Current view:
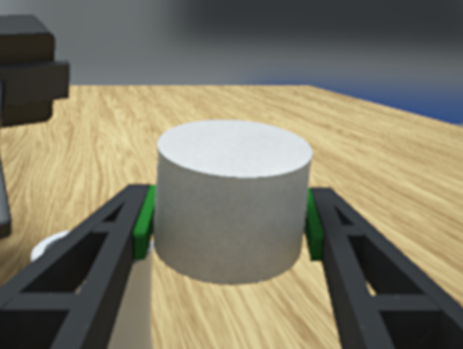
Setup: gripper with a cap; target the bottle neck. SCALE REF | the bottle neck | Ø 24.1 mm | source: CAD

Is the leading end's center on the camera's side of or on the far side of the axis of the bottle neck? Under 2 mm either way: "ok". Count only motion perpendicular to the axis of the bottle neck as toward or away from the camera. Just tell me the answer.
camera's side
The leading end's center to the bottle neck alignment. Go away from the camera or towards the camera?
away
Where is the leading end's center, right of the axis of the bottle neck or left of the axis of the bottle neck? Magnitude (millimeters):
26.9 mm right
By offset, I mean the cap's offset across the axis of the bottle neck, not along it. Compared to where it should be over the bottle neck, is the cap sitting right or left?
right
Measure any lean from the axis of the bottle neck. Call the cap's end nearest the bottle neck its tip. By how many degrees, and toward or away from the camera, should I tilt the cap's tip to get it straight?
9 degrees, toward the camera.
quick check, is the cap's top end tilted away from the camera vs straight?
no
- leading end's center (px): (228, 241)
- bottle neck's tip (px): (94, 246)
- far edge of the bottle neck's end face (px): (100, 226)
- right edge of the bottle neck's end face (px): (151, 243)
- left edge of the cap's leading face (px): (153, 242)
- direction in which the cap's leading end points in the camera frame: [-0.09, 0.98, 0.19]
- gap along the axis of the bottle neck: 3.3 mm
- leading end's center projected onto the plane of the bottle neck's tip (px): (227, 257)
